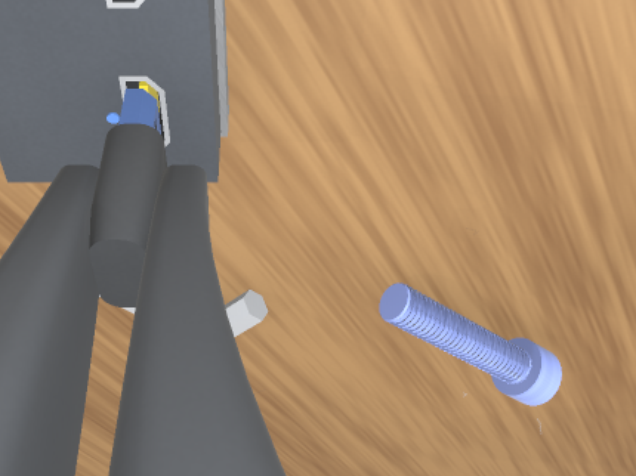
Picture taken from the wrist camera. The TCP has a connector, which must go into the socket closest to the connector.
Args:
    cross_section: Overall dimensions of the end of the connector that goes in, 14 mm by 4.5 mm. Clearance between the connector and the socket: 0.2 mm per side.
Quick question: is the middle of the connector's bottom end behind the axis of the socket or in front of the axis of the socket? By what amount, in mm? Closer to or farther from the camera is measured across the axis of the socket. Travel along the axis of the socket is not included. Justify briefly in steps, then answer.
Tip at [145, 123], socket at [146, 117]
Gap along the axis ≈ 1.2 mm
Pushed straight in, it lands at [146, 117]
Its miss has a component of 0.7 px away from the viewer
Scale that way ≈ 4.75 px/mm
Offset = 0.7 / 4.75 = 0.1 mm
=> 0.1 mm behind
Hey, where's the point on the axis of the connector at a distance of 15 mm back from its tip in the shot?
[134, 192]
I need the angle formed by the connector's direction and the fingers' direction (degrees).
0
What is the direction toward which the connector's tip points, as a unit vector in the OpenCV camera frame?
[0.00, -0.72, 0.69]
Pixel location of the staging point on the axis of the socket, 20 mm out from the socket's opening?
[131, 211]
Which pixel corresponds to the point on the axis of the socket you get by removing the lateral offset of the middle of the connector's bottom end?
[145, 122]
